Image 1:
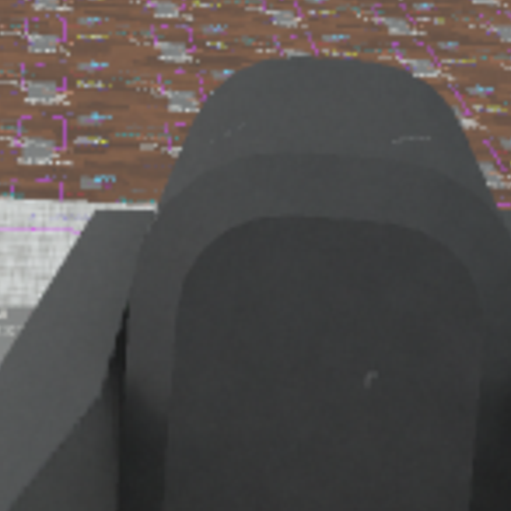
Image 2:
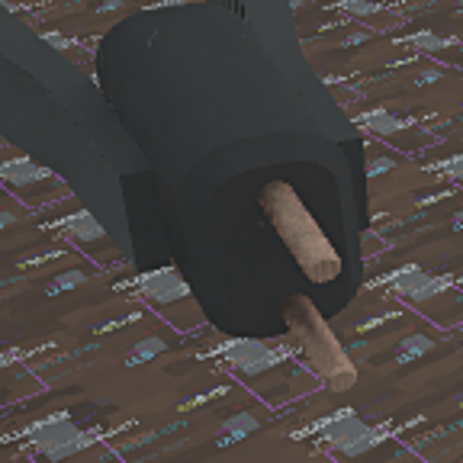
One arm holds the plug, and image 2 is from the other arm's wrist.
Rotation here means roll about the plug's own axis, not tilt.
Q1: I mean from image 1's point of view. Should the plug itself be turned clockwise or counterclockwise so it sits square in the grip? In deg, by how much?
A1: 4° counterclockwise

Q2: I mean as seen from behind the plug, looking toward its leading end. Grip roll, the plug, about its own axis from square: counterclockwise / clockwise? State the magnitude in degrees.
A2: 4° clockwise

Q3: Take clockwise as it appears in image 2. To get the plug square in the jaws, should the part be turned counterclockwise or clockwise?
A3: clockwise
